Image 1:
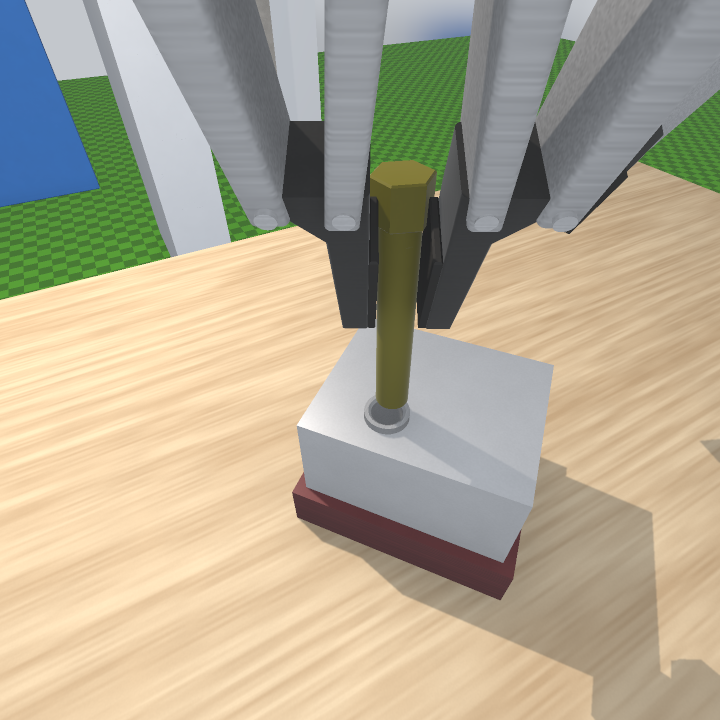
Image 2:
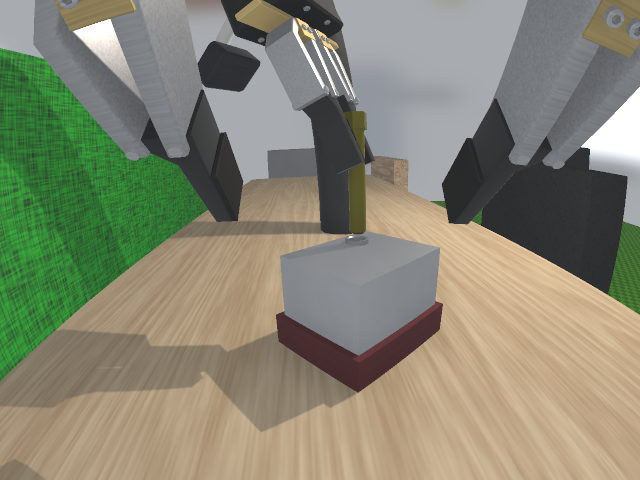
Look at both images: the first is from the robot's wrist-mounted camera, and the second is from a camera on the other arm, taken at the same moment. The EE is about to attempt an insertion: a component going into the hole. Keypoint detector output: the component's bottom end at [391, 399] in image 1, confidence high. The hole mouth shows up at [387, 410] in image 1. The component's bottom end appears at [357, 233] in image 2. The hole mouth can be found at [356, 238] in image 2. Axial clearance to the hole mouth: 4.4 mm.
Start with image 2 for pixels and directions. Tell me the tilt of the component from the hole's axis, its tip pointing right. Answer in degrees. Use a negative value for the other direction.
0

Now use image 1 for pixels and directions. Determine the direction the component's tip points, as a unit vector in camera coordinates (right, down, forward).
[0.01, 0.71, 0.70]

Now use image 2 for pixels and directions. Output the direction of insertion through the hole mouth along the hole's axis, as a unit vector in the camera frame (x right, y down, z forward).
[0.03, 0.96, 0.28]

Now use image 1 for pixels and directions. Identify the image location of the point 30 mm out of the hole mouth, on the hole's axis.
[390, 354]

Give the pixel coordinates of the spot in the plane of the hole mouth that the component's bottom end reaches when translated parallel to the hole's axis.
[391, 407]

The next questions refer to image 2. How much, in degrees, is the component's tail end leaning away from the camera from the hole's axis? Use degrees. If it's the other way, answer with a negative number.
1

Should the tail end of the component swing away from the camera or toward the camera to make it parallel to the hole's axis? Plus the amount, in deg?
Toward, 1 degree

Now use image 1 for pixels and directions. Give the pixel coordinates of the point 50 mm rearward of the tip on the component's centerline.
[396, 294]

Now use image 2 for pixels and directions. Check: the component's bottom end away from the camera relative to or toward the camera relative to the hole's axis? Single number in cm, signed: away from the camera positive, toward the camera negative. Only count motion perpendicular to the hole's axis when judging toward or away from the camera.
-0.2

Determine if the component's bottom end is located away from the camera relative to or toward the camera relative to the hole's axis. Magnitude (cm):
Toward, 0.2 cm

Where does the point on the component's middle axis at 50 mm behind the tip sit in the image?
[356, 164]

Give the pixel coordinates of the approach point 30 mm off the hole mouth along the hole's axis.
[356, 198]

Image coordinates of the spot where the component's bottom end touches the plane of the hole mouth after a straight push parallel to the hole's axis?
[358, 238]

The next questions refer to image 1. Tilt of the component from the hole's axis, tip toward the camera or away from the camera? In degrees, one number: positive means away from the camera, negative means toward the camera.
1

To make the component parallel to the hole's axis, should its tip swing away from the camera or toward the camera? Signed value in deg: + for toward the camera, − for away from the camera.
1
